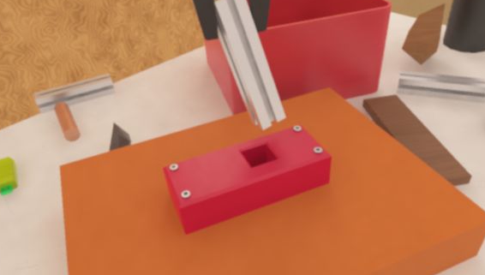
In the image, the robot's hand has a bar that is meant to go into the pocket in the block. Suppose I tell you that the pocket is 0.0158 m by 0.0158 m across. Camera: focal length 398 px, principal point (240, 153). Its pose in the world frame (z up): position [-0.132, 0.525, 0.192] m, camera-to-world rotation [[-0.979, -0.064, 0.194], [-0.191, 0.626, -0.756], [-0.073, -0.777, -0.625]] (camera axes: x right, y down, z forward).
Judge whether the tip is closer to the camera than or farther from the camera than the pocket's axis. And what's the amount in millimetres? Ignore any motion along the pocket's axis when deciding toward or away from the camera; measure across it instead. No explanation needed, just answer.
Farther, 16.5 mm
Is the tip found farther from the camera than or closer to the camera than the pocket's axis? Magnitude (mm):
Farther, 16.5 mm
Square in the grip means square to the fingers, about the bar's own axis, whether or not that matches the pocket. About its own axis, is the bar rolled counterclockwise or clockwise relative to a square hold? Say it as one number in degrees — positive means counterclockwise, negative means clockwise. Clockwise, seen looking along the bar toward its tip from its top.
+13
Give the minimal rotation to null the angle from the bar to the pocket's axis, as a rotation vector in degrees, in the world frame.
[-4, -17, 0]
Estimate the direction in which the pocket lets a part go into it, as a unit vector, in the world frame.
[0.00, 0.00, -1.00]
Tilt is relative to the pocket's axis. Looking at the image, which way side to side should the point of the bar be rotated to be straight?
Left
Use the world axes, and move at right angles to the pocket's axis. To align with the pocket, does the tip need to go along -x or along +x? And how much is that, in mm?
+x, 3.3 mm
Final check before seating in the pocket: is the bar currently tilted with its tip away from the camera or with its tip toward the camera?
It is tilted with its tip 7° toward the camera.
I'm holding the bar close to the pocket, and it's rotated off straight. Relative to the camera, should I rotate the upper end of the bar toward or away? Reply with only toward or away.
toward
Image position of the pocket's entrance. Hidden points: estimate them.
(259, 153)
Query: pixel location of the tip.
(268, 120)
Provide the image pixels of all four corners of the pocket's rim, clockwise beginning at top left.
(240, 150), (265, 142), (278, 157), (251, 166)
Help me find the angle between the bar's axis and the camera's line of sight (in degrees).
64°
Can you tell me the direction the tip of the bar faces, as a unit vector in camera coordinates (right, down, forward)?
[0.34, 0.80, 0.49]
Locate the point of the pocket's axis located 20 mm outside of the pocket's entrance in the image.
(257, 124)
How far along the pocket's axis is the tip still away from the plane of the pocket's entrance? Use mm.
11.2 mm
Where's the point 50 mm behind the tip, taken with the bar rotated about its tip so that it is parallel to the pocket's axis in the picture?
(265, 35)
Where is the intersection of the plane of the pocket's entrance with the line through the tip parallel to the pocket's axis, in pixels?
(269, 135)
